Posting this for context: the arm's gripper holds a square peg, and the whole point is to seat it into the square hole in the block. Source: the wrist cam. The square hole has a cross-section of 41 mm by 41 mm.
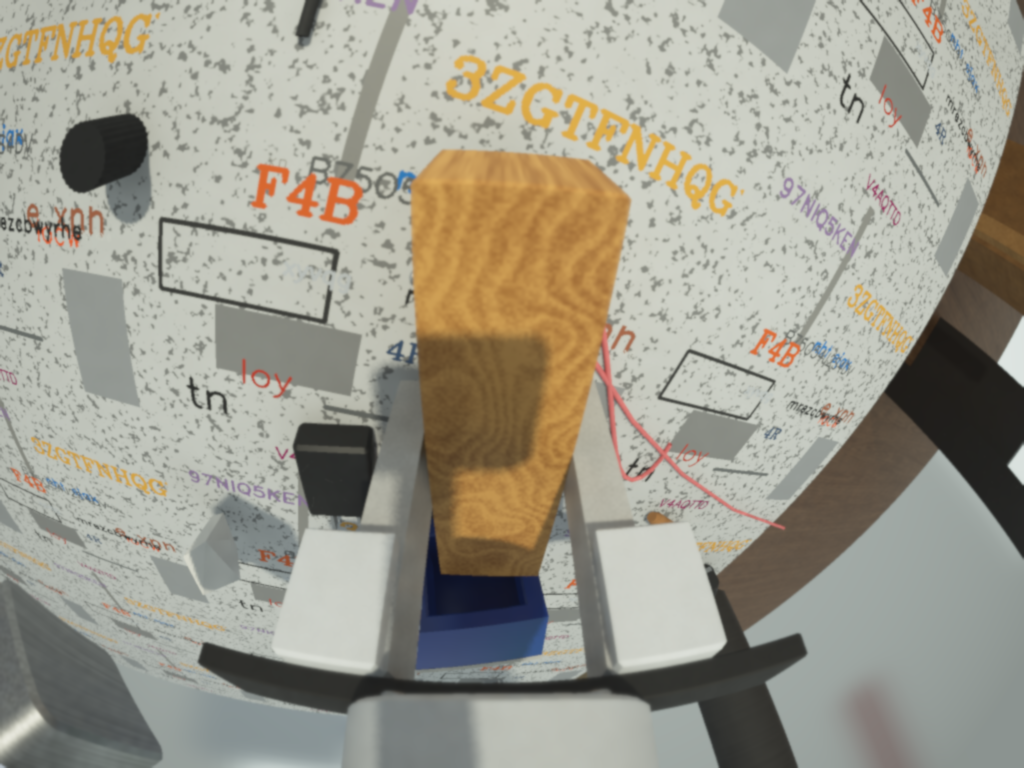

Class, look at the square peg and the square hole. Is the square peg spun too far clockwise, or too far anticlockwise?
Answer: clockwise

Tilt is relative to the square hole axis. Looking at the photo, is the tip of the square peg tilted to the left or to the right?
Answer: To the left.

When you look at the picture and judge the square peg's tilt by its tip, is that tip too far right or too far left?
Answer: The tip is too far left.

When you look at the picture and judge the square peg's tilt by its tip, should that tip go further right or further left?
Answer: The tip should go further right.

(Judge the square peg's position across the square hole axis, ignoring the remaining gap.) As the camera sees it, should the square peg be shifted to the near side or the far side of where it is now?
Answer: the near side

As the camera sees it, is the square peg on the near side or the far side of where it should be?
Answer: the far side

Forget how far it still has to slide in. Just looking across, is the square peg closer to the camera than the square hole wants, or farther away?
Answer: farther away

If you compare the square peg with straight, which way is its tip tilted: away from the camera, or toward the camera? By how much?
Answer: Away from the camera, 3 degrees

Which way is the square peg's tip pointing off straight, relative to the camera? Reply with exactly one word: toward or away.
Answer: away

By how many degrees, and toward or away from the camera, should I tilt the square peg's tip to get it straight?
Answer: 3 degrees, toward the camera.

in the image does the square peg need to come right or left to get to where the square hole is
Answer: left

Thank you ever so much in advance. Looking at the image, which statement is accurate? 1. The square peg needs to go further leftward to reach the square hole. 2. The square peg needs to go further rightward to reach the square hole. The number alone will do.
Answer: 1
